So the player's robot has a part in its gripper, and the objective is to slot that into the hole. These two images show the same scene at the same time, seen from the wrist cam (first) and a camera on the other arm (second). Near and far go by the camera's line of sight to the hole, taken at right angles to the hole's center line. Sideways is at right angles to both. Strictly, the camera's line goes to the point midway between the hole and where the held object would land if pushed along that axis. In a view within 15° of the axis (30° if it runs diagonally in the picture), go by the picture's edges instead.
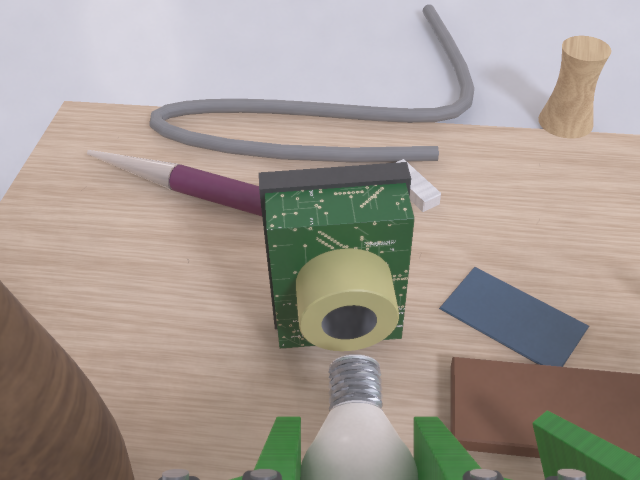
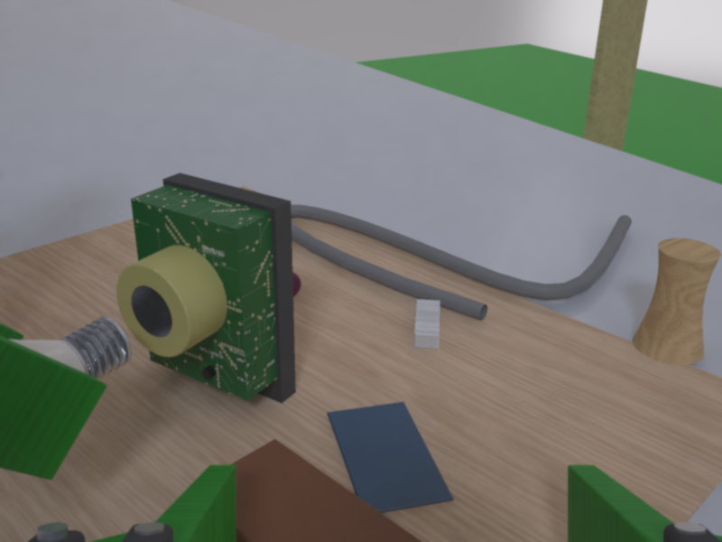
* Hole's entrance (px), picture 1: [349, 322]
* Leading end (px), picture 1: [354, 366]
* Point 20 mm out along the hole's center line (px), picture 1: [358, 385]
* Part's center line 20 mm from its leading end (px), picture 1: [357, 438]
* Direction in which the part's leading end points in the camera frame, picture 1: [0.00, -0.77, 0.64]
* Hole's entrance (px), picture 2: [151, 311]
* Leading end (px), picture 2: [115, 339]
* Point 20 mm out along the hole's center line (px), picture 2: [92, 343]
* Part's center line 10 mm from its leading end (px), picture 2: [83, 357]
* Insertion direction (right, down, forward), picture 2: [0.53, -0.36, 0.76]
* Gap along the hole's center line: 12.8 mm
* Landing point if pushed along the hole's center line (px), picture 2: [152, 319]
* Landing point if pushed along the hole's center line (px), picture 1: [349, 327]
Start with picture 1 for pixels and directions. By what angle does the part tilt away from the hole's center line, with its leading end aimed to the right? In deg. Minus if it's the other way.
5
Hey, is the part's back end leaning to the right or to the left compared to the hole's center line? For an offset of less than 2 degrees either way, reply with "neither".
Left
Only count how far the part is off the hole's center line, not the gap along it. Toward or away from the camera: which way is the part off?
Away from the camera
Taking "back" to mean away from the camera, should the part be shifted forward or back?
forward
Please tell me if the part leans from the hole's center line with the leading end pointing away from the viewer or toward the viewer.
Toward
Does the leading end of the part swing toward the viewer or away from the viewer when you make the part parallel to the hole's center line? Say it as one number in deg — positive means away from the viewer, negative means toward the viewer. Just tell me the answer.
3
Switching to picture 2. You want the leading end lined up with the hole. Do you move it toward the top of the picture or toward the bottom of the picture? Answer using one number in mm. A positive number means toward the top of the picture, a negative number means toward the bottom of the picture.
1.8
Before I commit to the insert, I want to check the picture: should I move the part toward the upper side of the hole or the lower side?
Move it toward the upper side in the picture.
